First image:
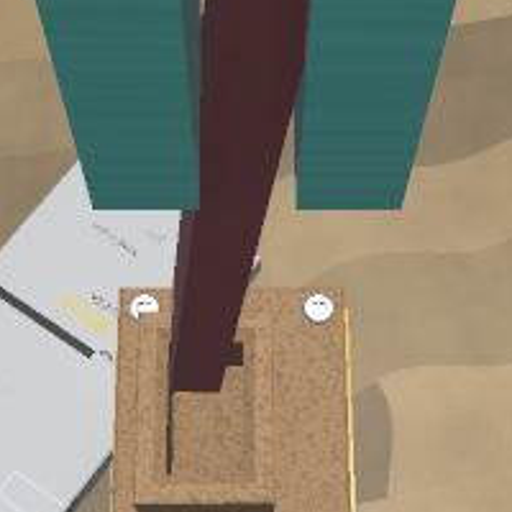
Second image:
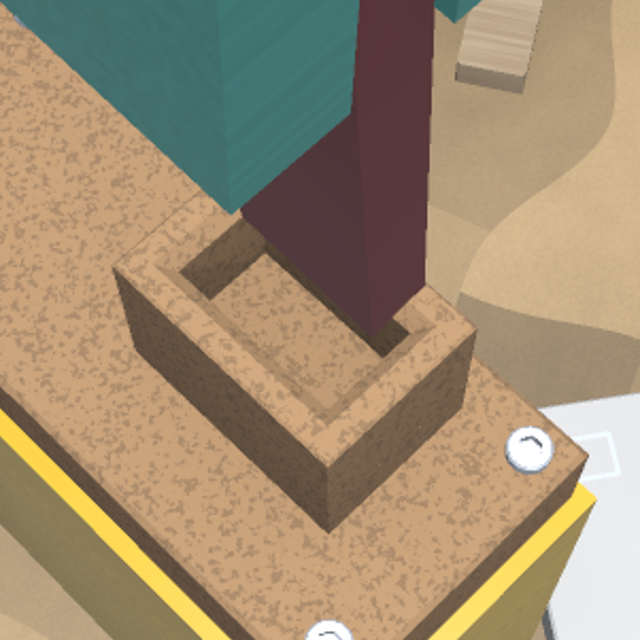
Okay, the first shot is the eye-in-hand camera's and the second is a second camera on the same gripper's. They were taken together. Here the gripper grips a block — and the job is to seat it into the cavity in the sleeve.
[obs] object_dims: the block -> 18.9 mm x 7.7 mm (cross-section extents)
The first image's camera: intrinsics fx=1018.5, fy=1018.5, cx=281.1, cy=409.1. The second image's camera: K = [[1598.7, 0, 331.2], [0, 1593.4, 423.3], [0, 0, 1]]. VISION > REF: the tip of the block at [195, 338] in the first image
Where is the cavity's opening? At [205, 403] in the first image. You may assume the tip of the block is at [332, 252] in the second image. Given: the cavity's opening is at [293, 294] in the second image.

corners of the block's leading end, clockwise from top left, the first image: [175, 286], [217, 289], [217, 391], [173, 390]
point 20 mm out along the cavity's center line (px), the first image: [199, 364]
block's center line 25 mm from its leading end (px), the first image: [209, 261]
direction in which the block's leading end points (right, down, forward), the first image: [-0.15, 0.36, 0.92]
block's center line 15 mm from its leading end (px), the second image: [325, 196]
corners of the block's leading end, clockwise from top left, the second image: [248, 218], [294, 173], [419, 287], [371, 333]
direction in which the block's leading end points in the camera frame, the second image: [0.04, 0.25, 0.97]
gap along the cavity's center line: 16.6 mm
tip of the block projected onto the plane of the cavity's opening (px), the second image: [333, 321]
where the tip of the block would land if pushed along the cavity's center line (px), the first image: [200, 373]

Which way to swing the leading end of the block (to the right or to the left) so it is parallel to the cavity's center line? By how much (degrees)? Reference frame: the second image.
left, 3°

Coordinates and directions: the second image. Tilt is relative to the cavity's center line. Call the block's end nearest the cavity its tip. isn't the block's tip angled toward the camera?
no

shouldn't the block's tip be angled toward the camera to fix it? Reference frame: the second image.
yes

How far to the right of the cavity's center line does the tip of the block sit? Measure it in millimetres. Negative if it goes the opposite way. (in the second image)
4.4

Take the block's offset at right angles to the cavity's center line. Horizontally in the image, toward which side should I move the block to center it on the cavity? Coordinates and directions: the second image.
The left.

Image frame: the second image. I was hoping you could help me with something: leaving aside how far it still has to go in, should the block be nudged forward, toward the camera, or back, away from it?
back

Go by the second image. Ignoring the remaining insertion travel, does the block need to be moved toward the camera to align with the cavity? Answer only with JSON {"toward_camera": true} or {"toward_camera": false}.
{"toward_camera": false}
